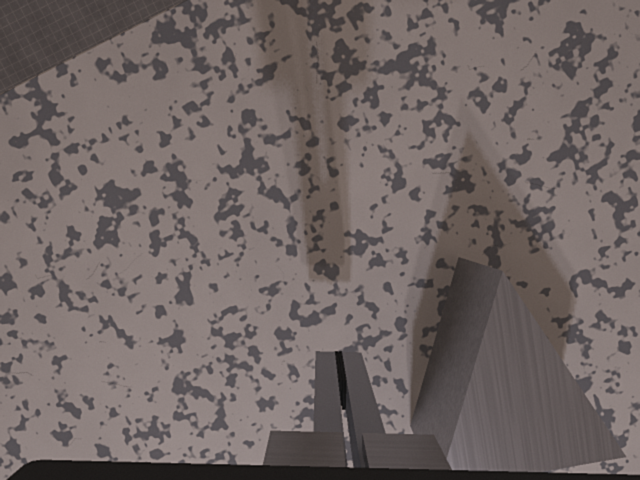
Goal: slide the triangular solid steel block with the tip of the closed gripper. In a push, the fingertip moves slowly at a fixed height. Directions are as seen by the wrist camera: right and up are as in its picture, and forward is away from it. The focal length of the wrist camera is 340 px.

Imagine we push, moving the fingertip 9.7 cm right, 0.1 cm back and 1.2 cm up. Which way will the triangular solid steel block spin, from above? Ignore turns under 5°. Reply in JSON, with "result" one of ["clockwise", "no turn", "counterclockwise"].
{"result": "clockwise"}

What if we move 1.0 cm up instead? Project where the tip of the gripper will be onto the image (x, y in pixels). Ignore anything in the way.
(337, 340)

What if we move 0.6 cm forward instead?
(337, 358)

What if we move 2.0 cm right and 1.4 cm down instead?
(382, 394)
